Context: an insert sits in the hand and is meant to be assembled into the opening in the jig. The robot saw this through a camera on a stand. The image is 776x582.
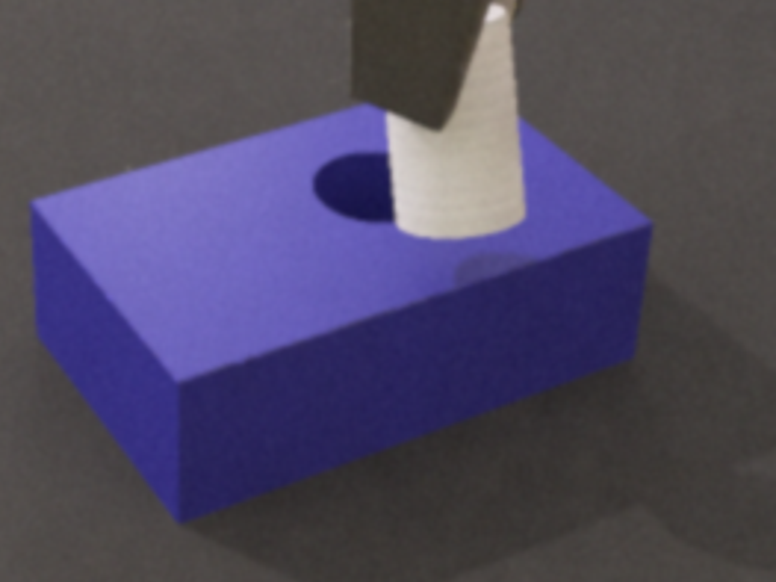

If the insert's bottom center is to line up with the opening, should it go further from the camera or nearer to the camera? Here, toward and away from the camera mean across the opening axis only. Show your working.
Bottom at [461, 217], opening at [376, 186]
Gap along the axis ≈ 9.3 mm
Pushed straight in, it lands at [456, 270]
Its miss has a component of 77.3 px nearer to the camera
Scale that way ≈ 3.85 px/mm
Offset = 77.3 / 3.85 = 20.1 mm
Answer: further

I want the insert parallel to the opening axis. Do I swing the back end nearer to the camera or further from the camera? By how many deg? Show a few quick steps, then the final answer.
If it were straight, the insert would be seen about 56° from end-on
It's seen about 72° from end-on
Its back end leans 72 - 56 = 16° further from the camera, so its bottom points nearer to the camera
Answer: 16 degrees nearer
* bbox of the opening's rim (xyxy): [312, 151, 441, 223]
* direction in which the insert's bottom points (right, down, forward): [0.13, 0.97, 0.23]
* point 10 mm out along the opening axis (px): [379, 131]
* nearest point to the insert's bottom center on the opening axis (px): [379, 135]
